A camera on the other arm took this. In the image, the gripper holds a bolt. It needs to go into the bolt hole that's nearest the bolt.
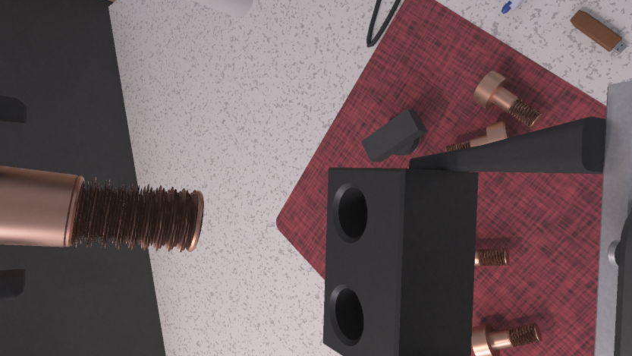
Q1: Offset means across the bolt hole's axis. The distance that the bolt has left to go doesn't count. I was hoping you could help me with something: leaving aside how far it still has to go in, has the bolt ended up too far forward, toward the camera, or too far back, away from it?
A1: forward
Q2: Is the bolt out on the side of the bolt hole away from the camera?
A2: No
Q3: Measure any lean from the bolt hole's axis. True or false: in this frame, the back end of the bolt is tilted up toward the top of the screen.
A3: True
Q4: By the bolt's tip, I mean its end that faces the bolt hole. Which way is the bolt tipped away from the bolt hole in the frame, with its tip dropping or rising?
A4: dropping
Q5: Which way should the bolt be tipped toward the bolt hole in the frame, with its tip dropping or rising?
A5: rising
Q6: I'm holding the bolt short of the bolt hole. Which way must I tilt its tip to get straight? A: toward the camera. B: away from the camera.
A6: B
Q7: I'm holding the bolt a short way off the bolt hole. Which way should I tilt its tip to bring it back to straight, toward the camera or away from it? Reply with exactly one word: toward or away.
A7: away
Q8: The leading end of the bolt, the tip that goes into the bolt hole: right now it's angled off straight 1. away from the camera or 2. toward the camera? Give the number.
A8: 2
